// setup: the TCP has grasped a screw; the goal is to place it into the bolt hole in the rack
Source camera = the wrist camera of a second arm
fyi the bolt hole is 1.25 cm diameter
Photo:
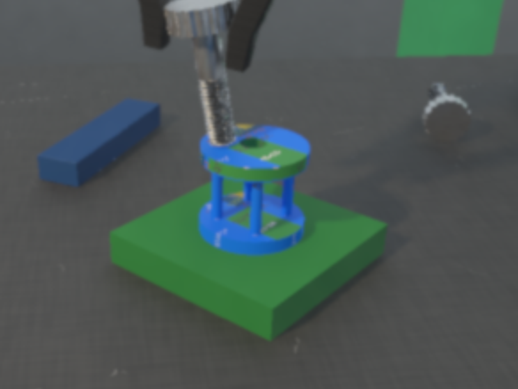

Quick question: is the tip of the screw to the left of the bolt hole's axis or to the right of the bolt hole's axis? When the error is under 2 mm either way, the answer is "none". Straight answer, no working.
Left

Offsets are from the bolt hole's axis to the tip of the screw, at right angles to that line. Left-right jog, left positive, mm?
-13.4 mm

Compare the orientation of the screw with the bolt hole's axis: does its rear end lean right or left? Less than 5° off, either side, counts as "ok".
Left

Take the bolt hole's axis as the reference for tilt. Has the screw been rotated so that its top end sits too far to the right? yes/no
no
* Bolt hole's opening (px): [253, 142]
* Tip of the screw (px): [222, 141]
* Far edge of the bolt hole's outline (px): [253, 137]
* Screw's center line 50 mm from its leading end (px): [203, 27]
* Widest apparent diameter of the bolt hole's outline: 28 px
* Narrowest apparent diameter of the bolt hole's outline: 11 px
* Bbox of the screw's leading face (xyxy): [209, 136, 235, 147]
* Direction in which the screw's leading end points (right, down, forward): [0.15, 0.85, 0.50]
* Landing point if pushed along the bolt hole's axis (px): [222, 144]
